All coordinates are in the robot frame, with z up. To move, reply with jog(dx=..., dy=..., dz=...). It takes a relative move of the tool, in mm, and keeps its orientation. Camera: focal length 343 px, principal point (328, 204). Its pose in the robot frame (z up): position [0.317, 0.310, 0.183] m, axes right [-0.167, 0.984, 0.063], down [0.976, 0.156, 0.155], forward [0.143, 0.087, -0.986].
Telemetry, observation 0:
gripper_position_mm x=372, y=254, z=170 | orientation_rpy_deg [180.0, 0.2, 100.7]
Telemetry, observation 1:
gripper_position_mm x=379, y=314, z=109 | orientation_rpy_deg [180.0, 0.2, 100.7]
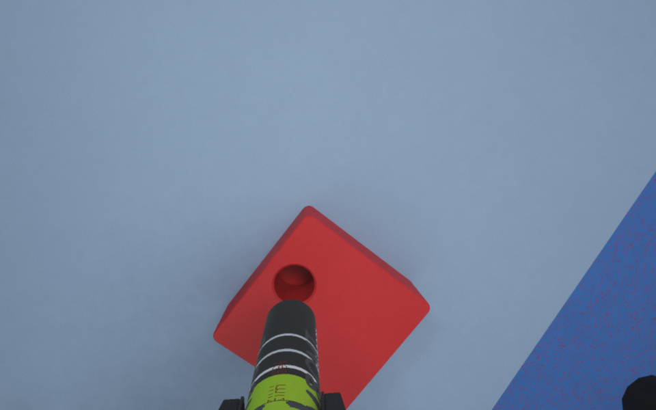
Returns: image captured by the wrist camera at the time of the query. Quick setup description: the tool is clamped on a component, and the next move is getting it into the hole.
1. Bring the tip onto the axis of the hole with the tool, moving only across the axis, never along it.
jog(dx=0, dy=0, dz=0)

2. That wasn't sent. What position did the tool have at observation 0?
x=372, y=254, z=170

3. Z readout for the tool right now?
109
